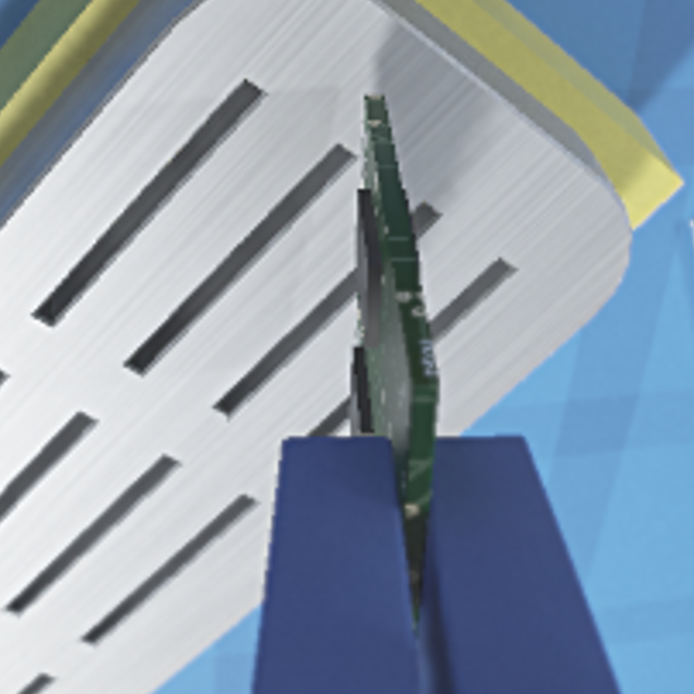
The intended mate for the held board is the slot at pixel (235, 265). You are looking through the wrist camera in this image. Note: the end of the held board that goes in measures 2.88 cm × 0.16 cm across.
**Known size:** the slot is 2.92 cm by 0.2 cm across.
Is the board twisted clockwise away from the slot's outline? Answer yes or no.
No
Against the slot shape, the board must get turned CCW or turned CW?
CW
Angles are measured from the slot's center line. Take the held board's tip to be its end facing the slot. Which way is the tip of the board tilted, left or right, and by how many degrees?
Right, 6 degrees
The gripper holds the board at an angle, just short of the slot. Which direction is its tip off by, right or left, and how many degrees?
Right, 6 degrees
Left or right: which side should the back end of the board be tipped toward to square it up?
Right
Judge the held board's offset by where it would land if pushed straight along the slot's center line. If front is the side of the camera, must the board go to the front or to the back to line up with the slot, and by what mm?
To the back, 1 mm.
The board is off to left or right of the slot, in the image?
Right
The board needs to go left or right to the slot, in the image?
Left
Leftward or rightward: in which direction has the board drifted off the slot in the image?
Rightward
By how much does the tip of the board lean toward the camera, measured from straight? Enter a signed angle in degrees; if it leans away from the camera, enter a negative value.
-9°
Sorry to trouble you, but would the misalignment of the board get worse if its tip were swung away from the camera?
Yes
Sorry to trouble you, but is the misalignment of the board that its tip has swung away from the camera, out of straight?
Yes
